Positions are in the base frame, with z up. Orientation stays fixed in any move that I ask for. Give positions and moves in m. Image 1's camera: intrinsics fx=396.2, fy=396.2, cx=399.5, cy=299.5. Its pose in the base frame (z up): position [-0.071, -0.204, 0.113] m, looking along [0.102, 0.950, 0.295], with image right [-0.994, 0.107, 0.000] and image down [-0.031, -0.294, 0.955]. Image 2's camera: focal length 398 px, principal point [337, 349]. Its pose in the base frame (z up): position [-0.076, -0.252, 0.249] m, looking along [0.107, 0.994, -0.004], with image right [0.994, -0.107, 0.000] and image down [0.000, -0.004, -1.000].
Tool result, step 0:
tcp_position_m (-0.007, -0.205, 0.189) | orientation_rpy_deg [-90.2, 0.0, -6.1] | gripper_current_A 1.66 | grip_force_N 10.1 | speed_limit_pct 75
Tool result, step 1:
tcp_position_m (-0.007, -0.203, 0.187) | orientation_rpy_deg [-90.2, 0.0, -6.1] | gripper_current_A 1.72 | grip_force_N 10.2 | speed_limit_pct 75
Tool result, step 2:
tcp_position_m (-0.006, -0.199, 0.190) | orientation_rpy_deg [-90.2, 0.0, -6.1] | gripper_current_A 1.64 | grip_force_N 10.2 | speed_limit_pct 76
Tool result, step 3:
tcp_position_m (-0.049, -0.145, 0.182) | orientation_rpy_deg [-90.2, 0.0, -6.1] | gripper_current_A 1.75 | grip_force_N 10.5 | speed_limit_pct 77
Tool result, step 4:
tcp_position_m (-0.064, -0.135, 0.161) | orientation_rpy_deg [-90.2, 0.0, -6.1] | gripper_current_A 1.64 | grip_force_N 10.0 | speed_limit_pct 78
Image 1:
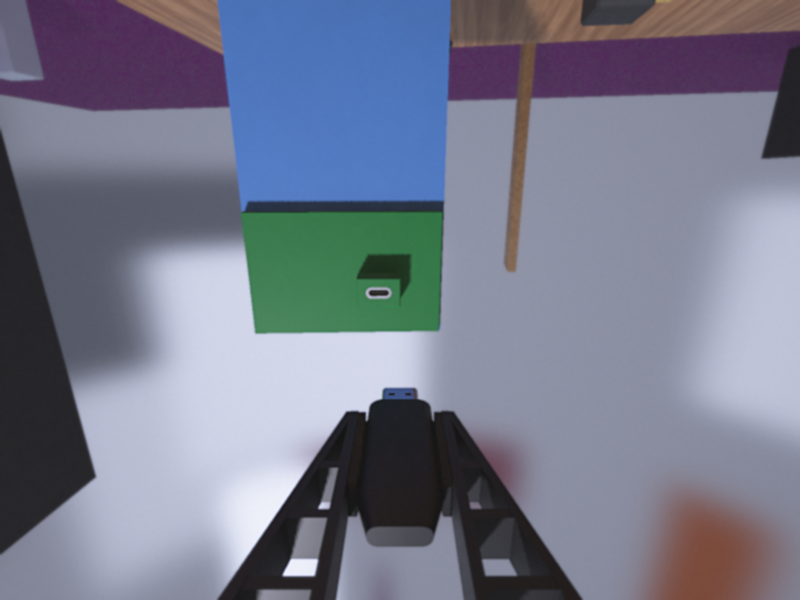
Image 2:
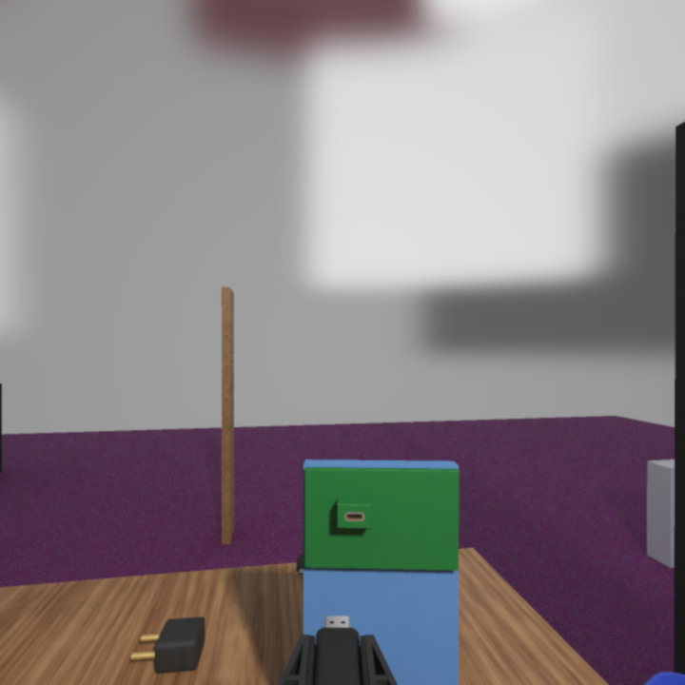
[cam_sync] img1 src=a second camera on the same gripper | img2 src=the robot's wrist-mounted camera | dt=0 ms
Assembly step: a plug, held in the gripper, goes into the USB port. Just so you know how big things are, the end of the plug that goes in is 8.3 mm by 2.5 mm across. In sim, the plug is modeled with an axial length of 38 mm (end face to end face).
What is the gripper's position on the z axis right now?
0.161 m
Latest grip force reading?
10.0 N
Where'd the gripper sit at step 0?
(-0.007, -0.205, 0.189)
